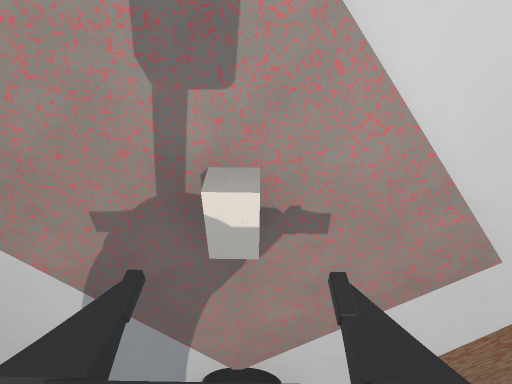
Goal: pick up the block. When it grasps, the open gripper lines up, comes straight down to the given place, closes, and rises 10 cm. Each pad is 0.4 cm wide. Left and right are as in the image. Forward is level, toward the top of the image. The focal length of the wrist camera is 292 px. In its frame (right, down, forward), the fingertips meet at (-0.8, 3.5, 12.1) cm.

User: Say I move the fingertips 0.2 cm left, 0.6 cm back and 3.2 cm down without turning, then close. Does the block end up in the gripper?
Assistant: No

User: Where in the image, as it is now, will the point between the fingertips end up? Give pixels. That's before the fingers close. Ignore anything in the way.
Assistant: (237, 232)

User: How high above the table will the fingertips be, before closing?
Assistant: 2.9 cm

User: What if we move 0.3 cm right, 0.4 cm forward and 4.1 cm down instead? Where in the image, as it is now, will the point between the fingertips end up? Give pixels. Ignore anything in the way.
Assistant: (247, 206)

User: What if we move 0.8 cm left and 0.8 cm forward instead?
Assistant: (214, 261)

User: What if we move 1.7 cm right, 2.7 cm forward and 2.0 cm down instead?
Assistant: (277, 196)
